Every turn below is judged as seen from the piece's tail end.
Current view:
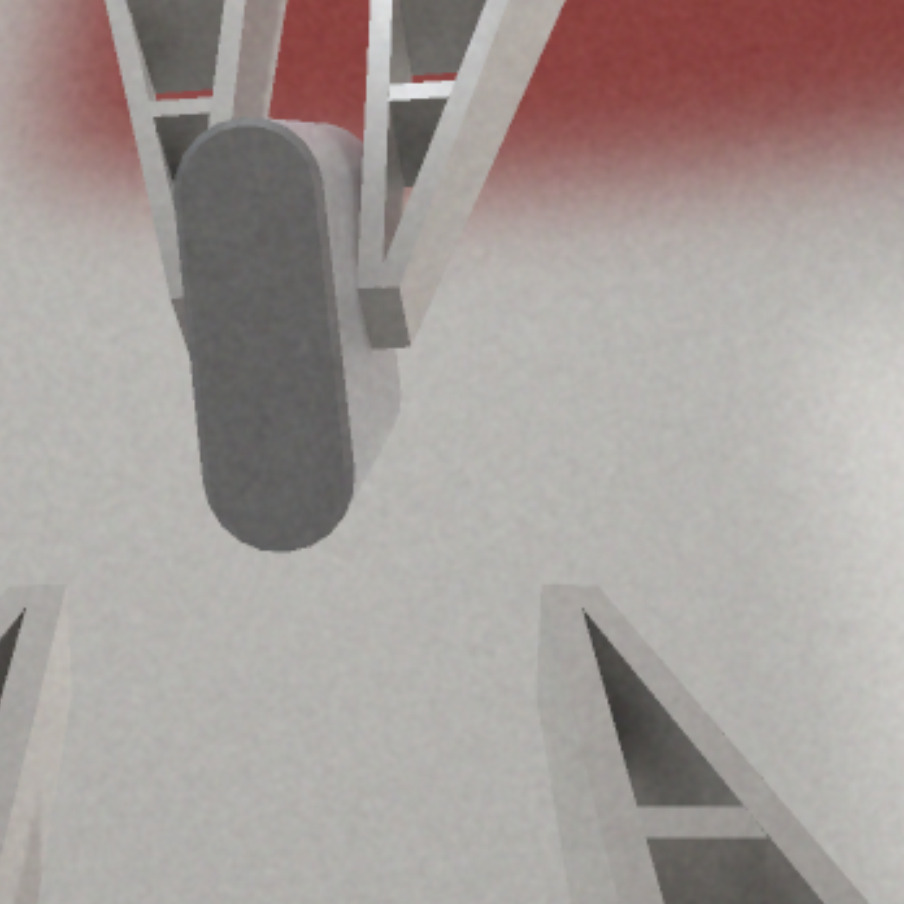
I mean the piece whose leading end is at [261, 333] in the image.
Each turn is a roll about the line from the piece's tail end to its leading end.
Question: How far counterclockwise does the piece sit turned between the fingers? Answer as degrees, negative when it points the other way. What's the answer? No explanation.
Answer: -3
